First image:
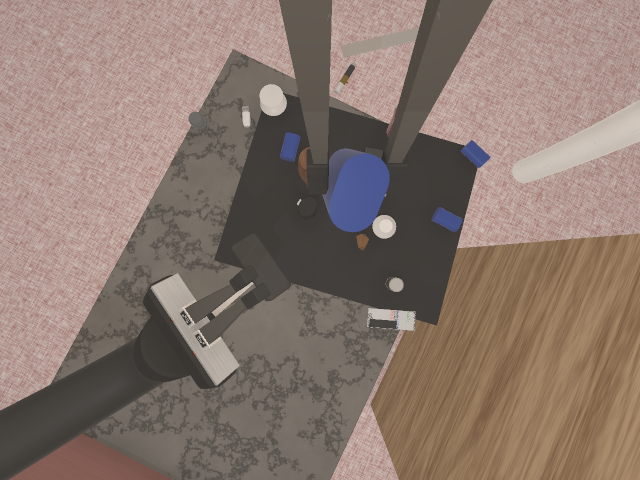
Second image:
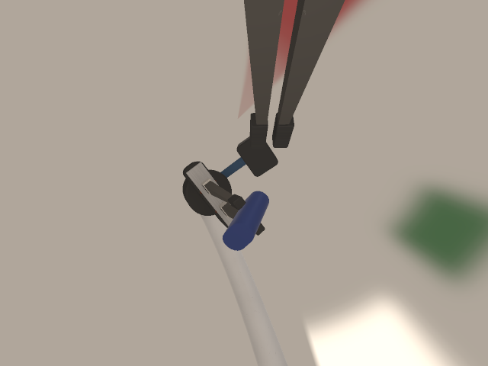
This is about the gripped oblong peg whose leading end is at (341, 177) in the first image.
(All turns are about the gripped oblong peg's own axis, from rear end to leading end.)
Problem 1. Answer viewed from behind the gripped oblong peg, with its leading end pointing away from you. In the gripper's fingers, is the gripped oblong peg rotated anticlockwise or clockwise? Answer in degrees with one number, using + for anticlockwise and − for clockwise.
-19

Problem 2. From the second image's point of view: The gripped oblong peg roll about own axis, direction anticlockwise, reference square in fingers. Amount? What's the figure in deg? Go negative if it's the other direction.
19

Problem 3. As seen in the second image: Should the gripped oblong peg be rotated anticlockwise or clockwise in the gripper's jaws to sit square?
Clockwise

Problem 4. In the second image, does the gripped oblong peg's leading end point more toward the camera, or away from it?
Toward
